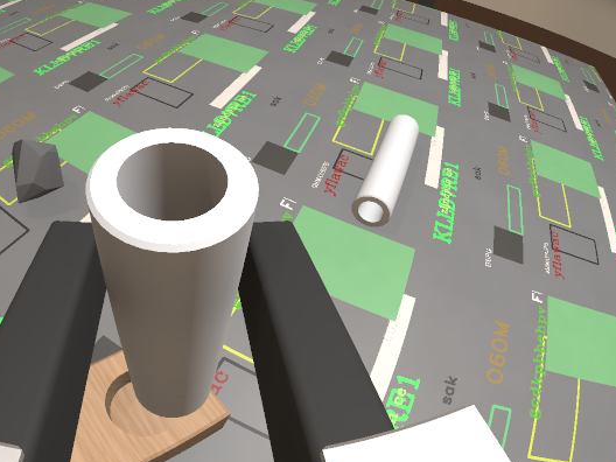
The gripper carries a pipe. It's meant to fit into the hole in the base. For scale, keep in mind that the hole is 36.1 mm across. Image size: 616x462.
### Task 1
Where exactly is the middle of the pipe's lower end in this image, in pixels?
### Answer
(172, 383)

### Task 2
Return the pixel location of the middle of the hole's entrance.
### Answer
(143, 401)

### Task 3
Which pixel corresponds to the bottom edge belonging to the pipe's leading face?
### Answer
(172, 417)

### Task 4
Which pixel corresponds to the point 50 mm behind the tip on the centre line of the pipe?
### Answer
(172, 340)

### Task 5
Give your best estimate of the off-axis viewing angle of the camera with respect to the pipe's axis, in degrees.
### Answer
17°

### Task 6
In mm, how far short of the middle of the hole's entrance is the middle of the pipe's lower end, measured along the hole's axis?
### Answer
Can't tell exactly when looking along the axis: probably 15 to 37 mm. A look from the side would help.

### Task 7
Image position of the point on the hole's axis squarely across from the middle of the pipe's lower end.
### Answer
(140, 388)

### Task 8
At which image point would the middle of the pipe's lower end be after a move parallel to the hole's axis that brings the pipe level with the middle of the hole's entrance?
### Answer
(172, 397)

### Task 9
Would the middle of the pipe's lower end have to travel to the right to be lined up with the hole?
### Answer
No

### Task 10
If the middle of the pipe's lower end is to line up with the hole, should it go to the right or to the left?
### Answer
Left

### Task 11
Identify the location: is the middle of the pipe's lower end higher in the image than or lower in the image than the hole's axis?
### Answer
Higher

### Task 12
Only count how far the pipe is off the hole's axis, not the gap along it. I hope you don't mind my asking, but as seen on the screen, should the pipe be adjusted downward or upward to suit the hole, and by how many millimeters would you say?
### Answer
Downward, 2.7 mm
